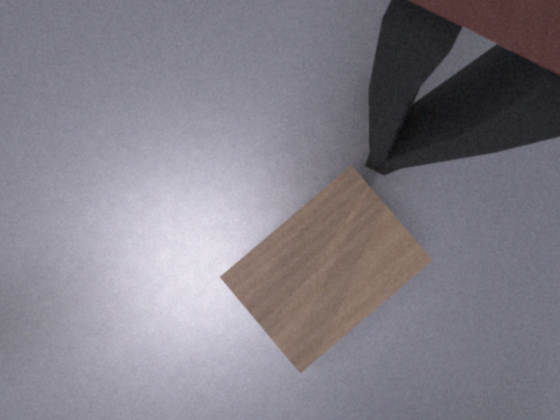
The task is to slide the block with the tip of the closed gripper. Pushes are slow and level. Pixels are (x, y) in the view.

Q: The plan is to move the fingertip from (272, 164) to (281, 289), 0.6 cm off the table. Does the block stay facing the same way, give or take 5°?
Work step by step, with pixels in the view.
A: In the view, it goes mostly down.
The center of mass is at (323, 266).
The push's line passes left of the center of mass.
Pushing down, left of the center of mass, turns it counterclockwise.
Answer: No.
